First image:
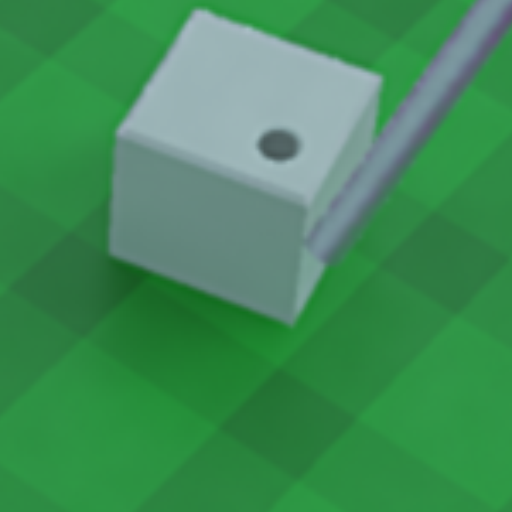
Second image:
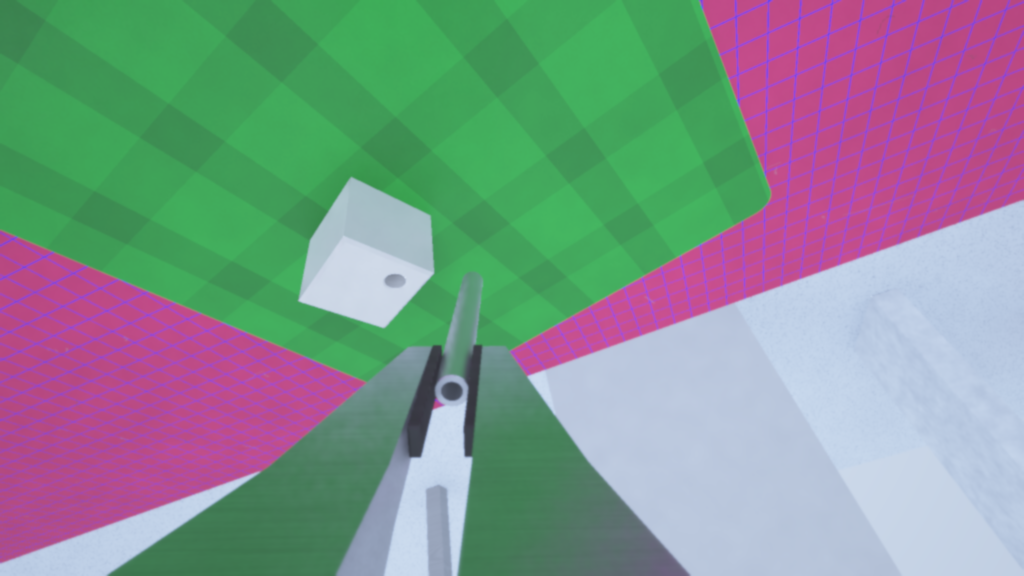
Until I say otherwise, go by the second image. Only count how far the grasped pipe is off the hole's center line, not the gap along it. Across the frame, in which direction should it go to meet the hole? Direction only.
left

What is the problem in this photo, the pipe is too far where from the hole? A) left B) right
B

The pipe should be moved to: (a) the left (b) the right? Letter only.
a

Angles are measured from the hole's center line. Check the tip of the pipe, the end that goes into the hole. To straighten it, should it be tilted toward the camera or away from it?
Toward the camera

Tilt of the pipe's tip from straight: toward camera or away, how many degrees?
Away, 30°

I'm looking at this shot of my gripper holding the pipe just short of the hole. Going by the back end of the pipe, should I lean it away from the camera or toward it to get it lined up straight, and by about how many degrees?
Away from the camera, 30°

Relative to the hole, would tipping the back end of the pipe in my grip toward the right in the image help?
Yes

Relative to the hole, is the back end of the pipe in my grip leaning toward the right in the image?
No

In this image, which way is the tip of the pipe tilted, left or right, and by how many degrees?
Right, 9 degrees
